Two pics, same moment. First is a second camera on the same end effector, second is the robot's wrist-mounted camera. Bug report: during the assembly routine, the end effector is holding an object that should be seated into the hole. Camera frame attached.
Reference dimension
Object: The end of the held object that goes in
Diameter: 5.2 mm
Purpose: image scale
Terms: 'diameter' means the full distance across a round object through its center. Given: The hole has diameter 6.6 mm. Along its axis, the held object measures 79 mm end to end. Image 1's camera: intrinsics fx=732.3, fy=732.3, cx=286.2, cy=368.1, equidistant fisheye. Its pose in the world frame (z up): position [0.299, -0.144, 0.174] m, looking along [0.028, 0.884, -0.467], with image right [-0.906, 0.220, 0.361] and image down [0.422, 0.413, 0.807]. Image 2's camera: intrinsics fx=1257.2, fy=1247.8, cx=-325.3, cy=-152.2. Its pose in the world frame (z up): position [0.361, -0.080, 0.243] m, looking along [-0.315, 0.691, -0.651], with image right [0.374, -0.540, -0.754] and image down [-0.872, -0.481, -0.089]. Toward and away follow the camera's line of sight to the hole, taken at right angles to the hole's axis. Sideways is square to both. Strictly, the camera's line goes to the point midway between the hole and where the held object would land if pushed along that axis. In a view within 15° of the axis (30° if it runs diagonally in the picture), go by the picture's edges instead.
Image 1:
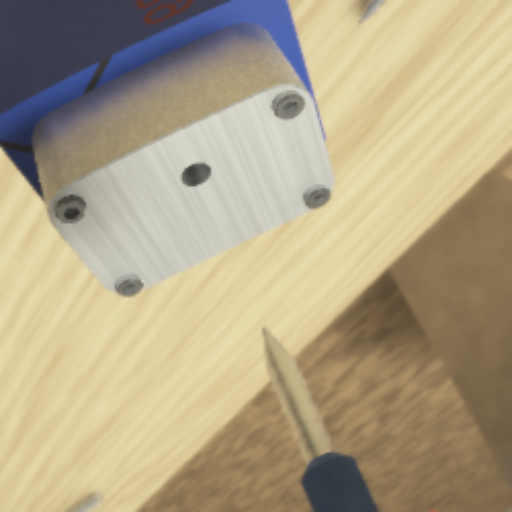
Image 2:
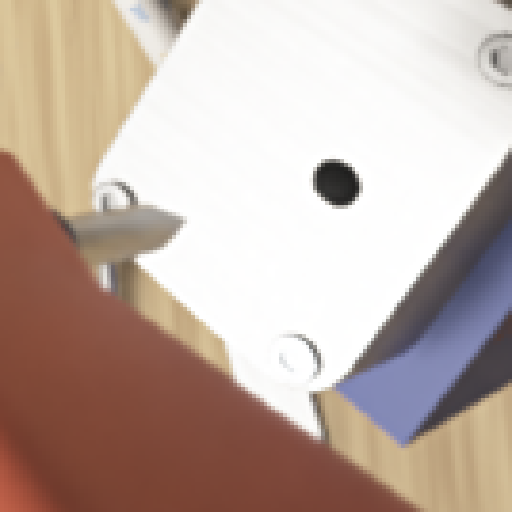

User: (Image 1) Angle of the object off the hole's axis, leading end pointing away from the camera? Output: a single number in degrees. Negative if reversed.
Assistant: 0
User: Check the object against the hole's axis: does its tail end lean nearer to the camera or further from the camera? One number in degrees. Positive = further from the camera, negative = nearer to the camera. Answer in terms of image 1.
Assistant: 0
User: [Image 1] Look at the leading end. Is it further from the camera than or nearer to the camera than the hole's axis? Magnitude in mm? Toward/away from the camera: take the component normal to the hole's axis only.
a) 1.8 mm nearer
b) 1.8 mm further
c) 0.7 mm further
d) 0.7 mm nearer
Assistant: d
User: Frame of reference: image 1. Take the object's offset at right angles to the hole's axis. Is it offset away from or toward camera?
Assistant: Toward
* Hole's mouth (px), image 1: (196, 174)
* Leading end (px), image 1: (264, 328)
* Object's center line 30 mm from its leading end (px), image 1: (330, 477)
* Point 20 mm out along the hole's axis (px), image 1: (226, 242)
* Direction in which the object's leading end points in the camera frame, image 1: [-0.36, -0.81, 0.47]
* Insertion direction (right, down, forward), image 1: [-0.36, -0.81, 0.47]
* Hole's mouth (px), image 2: (336, 183)
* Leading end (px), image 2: (185, 219)
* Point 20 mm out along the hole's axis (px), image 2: (268, 197)
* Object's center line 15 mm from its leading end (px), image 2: (113, 235)
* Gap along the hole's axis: 41.6 mm
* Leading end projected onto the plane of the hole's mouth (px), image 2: (341, 186)
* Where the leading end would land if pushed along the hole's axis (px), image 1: (195, 172)
